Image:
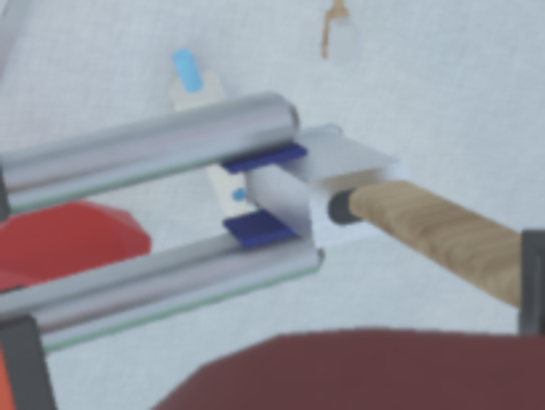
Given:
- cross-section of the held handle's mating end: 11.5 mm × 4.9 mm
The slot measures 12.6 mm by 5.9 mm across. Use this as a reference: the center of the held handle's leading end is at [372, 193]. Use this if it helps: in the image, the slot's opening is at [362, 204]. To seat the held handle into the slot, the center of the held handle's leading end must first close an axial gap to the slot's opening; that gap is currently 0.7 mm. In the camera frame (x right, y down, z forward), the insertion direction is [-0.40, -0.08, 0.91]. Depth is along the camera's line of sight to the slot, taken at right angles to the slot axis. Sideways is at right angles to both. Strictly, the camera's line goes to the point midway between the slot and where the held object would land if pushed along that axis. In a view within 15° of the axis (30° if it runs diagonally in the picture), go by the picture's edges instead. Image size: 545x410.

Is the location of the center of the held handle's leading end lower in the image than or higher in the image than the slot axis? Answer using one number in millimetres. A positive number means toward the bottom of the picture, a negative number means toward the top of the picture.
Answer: -2.5
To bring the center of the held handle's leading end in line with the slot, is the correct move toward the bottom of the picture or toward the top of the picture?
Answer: down
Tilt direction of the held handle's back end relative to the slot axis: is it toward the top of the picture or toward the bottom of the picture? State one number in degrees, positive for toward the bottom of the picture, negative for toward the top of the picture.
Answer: 0
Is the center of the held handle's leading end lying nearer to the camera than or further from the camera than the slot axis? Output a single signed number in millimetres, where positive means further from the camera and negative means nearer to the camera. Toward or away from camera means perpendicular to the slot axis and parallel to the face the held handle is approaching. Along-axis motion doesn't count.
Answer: 0.4
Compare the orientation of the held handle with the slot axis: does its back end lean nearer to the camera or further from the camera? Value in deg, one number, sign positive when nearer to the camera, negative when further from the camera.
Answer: 0
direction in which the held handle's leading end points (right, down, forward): [-0.40, -0.08, 0.91]
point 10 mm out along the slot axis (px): [384, 217]
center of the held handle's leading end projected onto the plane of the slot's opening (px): [371, 192]
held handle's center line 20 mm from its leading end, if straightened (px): [421, 218]
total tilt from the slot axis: 0°
